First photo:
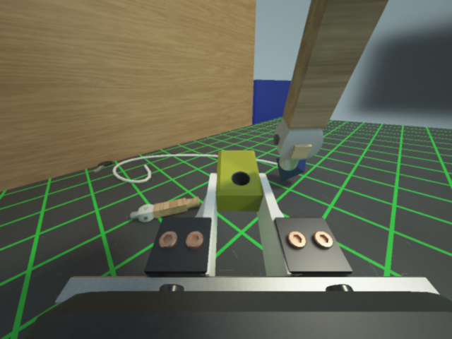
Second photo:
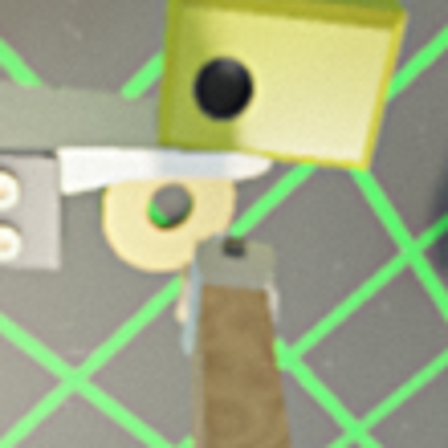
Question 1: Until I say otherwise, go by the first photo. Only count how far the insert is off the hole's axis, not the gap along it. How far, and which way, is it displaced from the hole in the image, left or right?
18.7 mm right

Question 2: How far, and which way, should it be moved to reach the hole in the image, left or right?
18.7 mm left

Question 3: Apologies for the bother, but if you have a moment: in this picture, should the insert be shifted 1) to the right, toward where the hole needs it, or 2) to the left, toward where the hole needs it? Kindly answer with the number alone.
2

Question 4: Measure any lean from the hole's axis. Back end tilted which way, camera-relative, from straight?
Toward the camera.

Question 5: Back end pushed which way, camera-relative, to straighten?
Away from the camera.

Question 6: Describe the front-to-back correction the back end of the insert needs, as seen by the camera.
Leaning away from the camera

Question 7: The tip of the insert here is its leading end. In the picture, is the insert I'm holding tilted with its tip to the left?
No

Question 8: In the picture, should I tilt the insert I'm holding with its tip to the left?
Yes

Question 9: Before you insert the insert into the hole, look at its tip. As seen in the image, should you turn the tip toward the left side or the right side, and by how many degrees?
The left side, 2 degrees

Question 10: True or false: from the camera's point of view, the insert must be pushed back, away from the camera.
False

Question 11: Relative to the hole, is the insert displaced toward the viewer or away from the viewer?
Away from the viewer

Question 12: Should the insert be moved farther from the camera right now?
No
